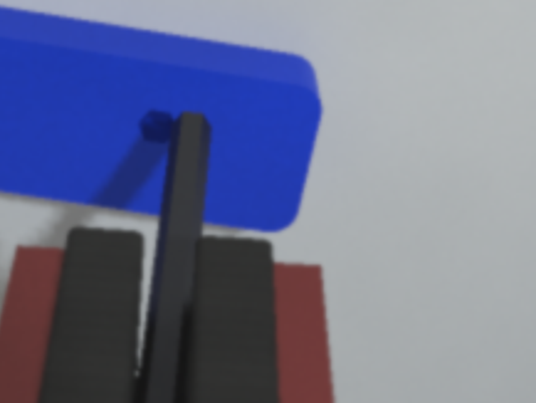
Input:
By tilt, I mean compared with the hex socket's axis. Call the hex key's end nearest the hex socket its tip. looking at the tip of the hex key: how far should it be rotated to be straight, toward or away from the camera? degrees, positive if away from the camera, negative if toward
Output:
+12°
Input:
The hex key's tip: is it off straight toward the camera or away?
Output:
Toward, by 12°.
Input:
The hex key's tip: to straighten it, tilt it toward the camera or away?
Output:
Away, by 12°.
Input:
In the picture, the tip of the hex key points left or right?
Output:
right
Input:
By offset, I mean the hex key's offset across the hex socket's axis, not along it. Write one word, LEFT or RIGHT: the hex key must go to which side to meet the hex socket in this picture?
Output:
LEFT
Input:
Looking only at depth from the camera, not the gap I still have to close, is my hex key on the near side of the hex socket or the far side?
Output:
It's on the near side.
